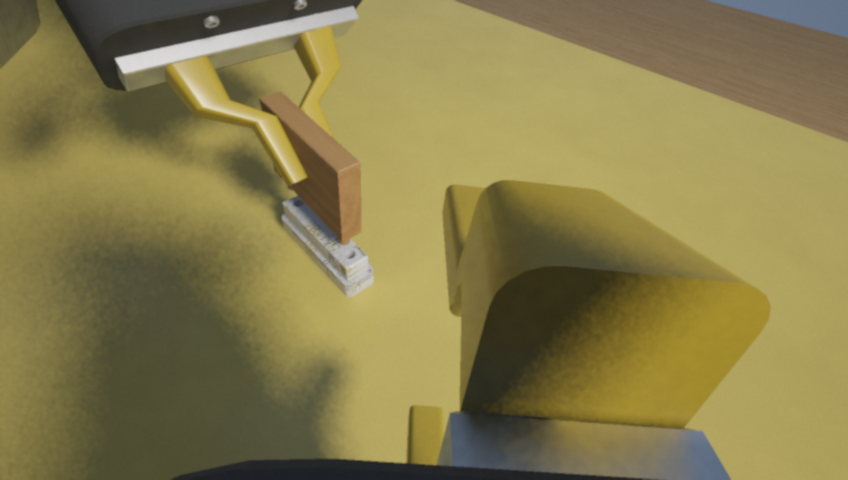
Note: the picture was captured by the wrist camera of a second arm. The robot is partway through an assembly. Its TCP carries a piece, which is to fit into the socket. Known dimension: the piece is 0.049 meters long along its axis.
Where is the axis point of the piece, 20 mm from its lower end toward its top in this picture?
[313, 182]

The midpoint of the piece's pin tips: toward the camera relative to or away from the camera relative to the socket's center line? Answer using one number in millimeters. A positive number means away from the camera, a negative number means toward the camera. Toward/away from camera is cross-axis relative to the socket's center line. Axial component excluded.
7.0

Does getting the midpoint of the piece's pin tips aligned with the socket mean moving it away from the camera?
No

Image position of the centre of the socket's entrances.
[322, 227]

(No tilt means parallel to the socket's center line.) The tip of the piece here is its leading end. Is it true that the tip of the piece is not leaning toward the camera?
Yes

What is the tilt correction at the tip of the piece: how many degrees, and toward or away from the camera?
4° toward the camera

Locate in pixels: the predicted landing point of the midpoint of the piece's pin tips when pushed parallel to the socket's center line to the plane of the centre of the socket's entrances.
[318, 218]

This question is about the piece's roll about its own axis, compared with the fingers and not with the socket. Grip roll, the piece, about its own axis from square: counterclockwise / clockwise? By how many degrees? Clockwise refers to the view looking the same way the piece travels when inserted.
0°

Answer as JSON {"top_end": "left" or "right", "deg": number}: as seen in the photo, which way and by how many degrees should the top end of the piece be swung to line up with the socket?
{"top_end": "left", "deg": 2}

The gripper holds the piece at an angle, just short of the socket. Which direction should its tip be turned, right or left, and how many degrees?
Right, 2 degrees

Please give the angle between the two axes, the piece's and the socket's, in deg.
5
